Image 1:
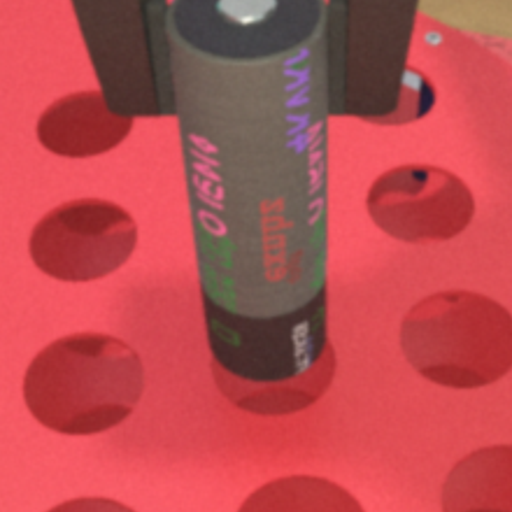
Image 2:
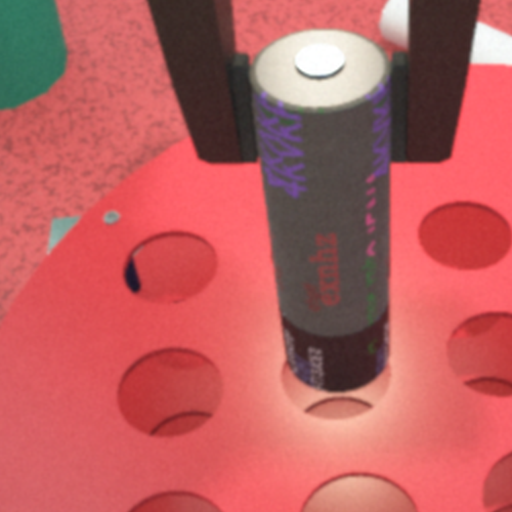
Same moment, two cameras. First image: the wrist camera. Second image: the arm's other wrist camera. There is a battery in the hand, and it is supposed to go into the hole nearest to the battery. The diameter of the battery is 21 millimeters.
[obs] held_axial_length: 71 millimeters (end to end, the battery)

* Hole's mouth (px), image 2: (336, 373)
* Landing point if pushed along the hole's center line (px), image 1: (269, 361)
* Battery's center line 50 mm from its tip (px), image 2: (325, 167)
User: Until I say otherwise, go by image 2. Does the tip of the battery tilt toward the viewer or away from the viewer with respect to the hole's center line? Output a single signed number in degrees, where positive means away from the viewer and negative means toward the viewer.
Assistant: 0
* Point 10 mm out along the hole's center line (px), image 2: (333, 345)
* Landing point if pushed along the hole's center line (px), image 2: (339, 375)
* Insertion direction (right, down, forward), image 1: [-0.02, 0.75, 0.66]
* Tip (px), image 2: (337, 350)
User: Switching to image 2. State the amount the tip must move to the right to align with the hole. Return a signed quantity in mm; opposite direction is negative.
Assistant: -0.7
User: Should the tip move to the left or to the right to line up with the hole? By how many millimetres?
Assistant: Left, 0.7 mm
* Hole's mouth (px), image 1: (273, 362)
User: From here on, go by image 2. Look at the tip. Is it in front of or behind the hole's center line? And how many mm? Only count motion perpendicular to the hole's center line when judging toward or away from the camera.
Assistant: In front, 0.4 mm
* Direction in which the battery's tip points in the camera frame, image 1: [-0.02, 0.75, 0.66]
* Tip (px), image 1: (267, 333)
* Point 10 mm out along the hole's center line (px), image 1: (271, 330)
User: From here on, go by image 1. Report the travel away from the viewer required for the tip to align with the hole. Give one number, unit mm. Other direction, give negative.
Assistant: -0.4
